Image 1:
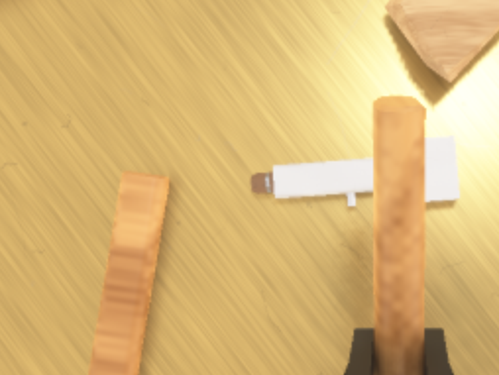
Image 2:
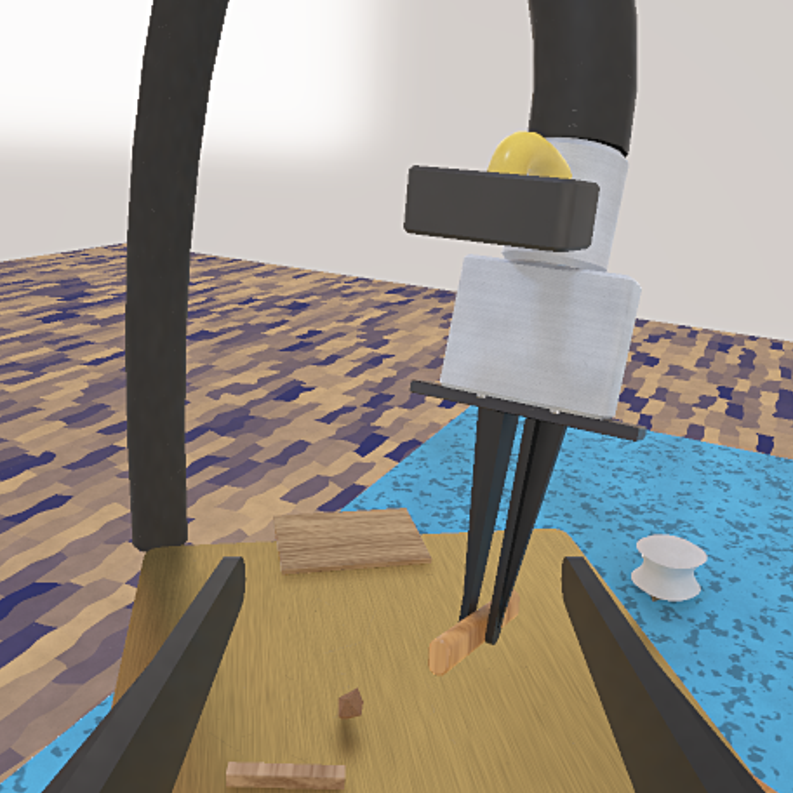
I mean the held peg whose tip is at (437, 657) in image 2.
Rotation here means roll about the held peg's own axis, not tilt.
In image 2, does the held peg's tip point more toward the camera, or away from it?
toward
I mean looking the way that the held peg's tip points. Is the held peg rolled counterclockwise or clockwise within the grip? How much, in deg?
clockwise, 8 deg
